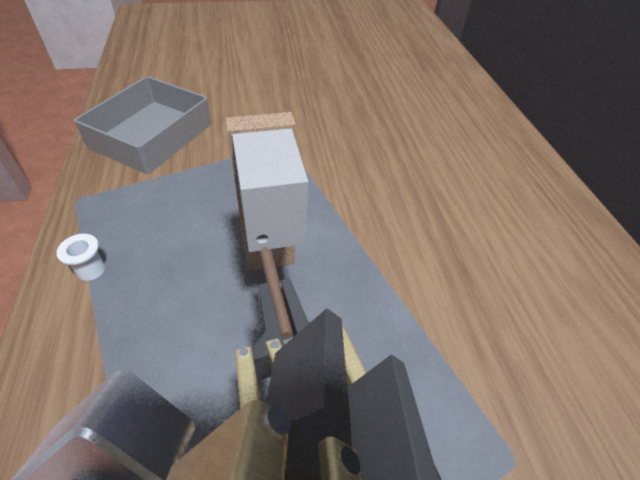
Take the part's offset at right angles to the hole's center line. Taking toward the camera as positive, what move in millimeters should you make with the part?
2.2 mm

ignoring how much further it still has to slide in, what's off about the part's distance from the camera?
it's too far

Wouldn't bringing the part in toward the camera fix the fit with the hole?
Yes

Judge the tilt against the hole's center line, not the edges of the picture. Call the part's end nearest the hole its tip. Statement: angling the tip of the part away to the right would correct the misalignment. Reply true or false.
true

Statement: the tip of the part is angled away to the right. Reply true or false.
false

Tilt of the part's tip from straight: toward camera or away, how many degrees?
Away, 6.6°
